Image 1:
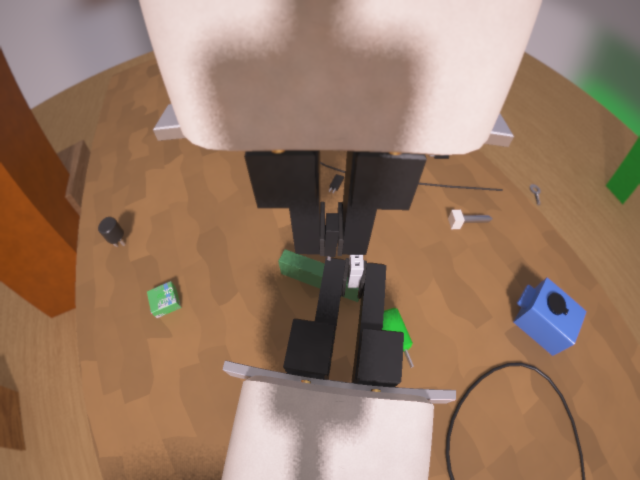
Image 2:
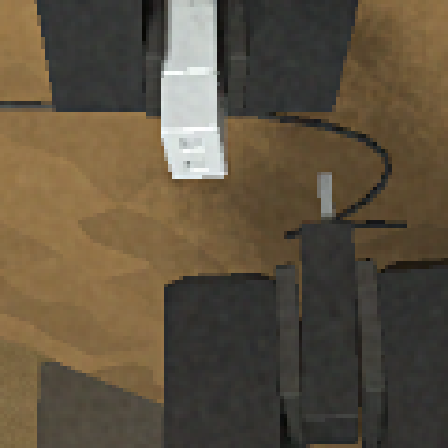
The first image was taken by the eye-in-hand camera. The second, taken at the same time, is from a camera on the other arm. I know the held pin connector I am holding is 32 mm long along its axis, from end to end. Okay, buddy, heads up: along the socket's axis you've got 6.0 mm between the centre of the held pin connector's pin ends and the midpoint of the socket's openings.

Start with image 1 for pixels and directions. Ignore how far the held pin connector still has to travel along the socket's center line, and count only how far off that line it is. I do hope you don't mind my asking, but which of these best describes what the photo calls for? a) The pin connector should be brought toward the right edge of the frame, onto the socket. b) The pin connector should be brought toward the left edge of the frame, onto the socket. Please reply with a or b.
a
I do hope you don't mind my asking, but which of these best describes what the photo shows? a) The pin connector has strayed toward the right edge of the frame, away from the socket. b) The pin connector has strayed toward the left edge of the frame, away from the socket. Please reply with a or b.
b
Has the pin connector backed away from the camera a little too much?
No
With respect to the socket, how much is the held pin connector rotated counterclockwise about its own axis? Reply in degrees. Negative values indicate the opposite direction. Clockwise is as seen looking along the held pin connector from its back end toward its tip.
0
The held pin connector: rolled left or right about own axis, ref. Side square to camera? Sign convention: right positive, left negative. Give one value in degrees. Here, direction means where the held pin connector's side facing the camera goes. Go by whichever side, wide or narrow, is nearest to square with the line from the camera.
5
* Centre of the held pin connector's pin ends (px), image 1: (328,255)
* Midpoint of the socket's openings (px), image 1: (357,259)
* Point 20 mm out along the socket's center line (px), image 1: (360,241)
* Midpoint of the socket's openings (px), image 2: (194,155)
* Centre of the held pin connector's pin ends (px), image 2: (326,185)
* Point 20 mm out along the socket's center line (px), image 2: (194,298)
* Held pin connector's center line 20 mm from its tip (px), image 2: (330,336)
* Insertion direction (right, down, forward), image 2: [0.01, -0.79, 0.61]
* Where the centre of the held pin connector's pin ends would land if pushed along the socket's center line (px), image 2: (323,144)
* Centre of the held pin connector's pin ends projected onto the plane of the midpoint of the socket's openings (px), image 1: (328,260)
